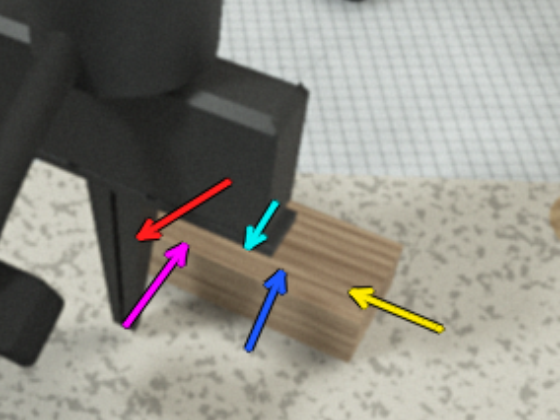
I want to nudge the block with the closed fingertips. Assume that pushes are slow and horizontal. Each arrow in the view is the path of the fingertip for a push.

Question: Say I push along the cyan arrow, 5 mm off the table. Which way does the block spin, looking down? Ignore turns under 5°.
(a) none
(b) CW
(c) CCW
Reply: c
